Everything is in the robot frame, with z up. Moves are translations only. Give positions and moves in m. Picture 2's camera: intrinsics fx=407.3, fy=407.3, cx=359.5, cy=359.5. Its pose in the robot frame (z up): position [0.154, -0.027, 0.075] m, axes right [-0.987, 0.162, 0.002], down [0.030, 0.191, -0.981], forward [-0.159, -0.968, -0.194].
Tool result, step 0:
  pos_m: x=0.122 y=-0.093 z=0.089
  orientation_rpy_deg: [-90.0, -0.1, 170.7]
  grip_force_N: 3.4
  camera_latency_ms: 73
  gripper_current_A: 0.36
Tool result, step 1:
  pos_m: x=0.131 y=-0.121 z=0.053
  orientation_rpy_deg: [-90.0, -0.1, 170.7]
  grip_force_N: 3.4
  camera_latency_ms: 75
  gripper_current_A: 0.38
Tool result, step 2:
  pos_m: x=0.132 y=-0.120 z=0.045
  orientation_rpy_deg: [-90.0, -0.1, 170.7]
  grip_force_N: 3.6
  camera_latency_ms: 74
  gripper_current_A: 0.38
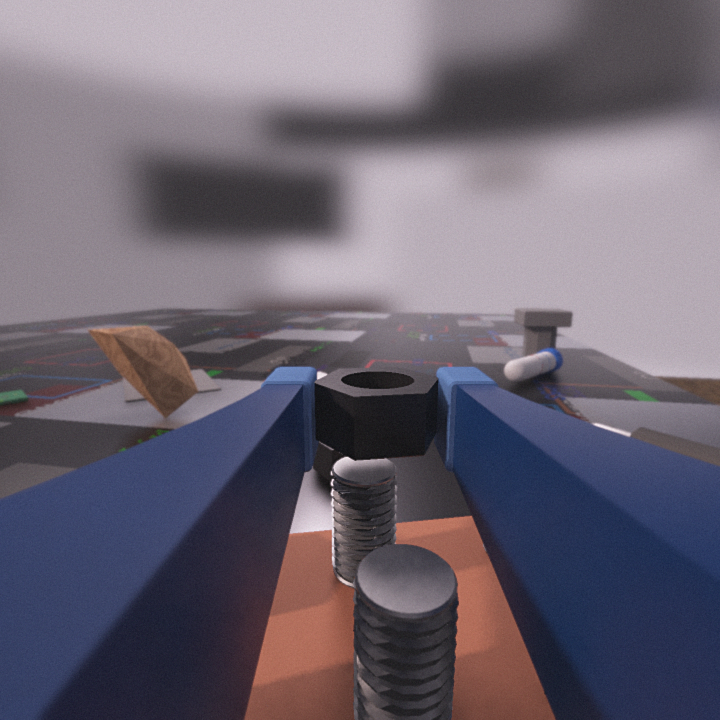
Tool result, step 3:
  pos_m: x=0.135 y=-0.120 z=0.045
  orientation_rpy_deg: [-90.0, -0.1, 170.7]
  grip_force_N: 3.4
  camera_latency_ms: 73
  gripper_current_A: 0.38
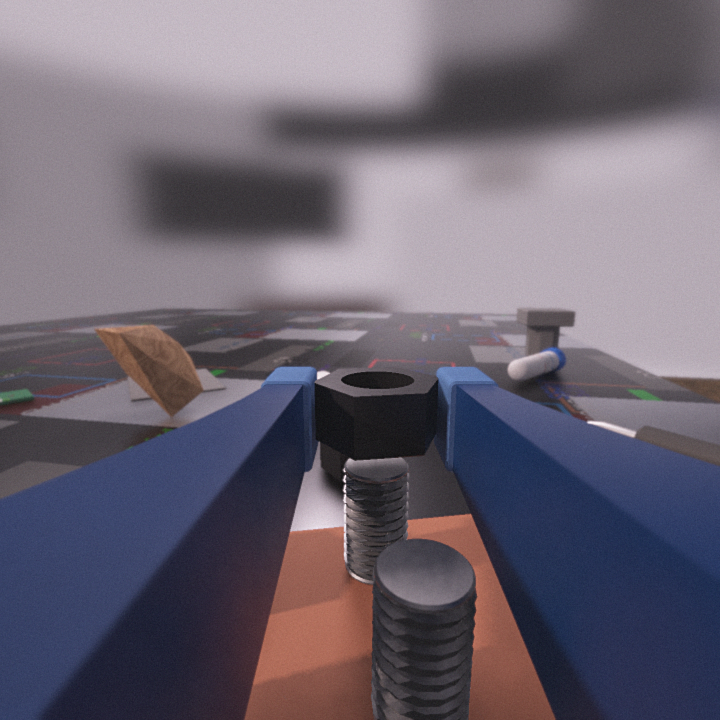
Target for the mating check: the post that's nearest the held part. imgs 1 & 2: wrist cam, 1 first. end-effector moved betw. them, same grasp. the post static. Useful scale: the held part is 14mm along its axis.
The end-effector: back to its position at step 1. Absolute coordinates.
x=0.131 y=-0.121 z=0.053
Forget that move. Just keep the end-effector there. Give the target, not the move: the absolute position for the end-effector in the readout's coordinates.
x=0.135 y=-0.120 z=0.045
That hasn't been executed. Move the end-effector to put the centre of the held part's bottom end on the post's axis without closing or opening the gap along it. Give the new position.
x=0.135 y=-0.120 z=0.045
